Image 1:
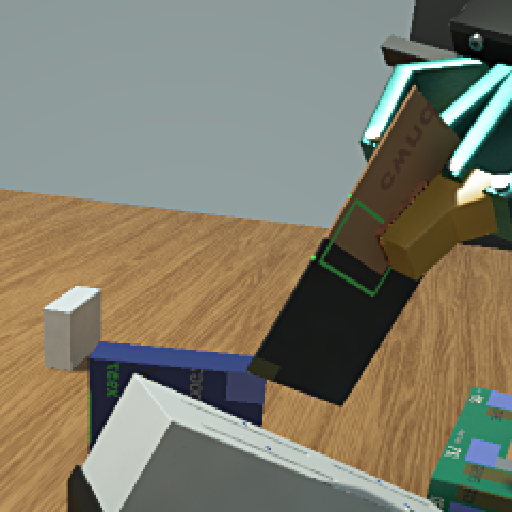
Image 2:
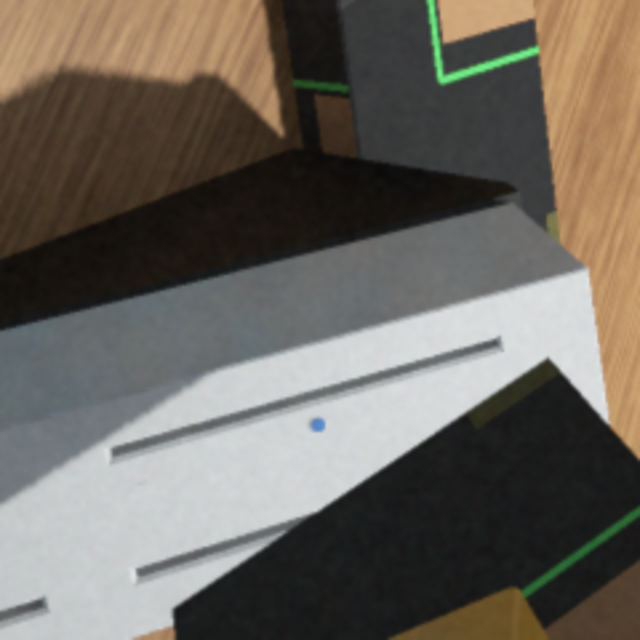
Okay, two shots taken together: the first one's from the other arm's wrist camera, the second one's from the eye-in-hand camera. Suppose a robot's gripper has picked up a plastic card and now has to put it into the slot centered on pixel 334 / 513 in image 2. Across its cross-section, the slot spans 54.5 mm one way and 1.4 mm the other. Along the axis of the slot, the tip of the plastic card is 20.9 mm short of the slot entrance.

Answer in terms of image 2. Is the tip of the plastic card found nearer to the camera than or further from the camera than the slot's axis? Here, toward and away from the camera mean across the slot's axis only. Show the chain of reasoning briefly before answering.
Image 2: tip at (368, 479), slot at (334, 513)
Image 1: tip at (297, 390), slot at (249, 429)
Let g be the gap along the axis, d the offset away from image 2's camera, and s the offset to the right in image 2
s ≈ 5.7 mm
In image 2 it looks -1.9 mm out along the axis: 0.51 g + 0.86 d - 0.02 s = -1.9
In image 1 it looks 17.7 mm out along the axis: 0.98 g + 0.14 d - 0.14 s = 17.7
Solving: g = 20.9 mm, d = -14.5 mm
Answer: nearer
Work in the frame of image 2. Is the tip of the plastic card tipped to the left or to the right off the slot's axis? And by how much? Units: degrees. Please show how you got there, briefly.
Tip at (368, 479)
20 mm back along its center line: (406, 565)
If it were straight, that would be at (406, 565)
The difference has a component of 0.0 px to the left
At about 9.43 px/mm, that's 0.0 / 9.43 = 0.0 mm
Its back end leans asin(0.0 / 20) = 0° that way
Answer: 0°
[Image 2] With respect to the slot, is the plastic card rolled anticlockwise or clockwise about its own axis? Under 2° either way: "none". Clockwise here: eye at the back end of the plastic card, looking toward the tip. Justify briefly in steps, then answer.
Across its tip, its midline runs from (183, 603) to (540, 364)
Matched to the slot, that would run from (158, 544) to (559, 420)
So it's rolled about 19° anticlockwise
Answer: anticlockwise
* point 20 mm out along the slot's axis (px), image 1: (280, 377)
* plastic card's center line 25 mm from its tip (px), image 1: (340, 319)
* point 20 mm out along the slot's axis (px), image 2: (363, 592)
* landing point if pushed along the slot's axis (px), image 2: (337, 408)
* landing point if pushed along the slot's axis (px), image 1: (262, 447)
